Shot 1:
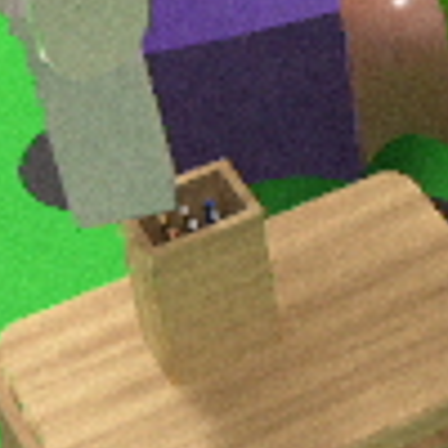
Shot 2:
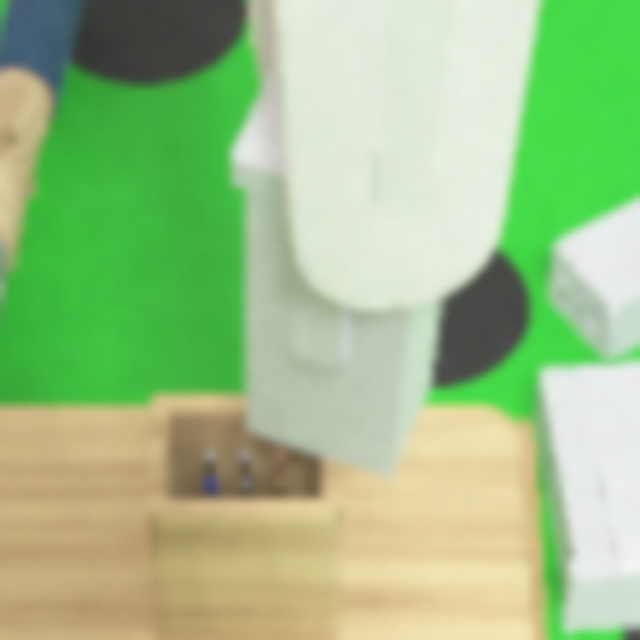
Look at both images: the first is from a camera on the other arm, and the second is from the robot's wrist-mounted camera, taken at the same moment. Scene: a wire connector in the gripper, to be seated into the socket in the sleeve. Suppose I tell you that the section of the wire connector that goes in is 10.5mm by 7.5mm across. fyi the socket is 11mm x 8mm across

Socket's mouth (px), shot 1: [187, 207]
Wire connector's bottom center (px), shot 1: [126, 201]
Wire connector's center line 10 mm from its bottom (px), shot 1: [104, 123]
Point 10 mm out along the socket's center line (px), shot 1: [174, 136]
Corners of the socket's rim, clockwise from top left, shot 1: [126, 204], [218, 168], [248, 209], [154, 247]
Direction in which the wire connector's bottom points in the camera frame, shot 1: [0.16, 0.85, 0.50]
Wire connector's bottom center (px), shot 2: [337, 412]
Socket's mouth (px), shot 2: [245, 453]
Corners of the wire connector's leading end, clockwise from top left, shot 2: [284, 344], [427, 392], [391, 481], [246, 432]
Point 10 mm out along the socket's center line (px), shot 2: [241, 349]
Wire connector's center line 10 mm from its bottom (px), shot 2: [343, 319]
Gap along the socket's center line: 4.0 mm
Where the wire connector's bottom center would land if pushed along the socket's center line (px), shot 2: [336, 453]
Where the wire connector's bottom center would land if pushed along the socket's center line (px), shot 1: [132, 229]

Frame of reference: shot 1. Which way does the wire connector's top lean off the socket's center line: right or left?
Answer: Left

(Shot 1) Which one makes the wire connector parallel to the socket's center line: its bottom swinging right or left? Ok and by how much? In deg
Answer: 4 degrees left

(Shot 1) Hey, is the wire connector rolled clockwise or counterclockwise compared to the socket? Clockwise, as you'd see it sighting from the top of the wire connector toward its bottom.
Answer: Clockwise

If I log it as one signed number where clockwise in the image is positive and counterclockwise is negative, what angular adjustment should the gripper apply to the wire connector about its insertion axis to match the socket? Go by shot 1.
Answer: -20°

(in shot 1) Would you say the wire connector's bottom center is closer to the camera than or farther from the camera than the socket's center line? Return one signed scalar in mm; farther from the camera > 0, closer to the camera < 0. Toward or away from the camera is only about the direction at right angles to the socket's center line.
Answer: -1.8

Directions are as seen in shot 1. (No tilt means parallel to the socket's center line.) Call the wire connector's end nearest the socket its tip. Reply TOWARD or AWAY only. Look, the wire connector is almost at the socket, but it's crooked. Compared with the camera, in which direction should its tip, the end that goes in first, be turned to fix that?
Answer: AWAY

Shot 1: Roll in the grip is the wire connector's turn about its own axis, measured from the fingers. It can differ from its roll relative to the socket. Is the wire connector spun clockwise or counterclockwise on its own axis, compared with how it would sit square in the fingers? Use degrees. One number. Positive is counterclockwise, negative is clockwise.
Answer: -29

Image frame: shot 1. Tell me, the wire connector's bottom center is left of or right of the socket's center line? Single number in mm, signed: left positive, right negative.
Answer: 6.2

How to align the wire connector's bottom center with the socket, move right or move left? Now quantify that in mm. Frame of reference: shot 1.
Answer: 6.2 mm right

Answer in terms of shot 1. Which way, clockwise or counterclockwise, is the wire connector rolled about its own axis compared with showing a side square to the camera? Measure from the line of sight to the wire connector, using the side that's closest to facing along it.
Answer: Clockwise
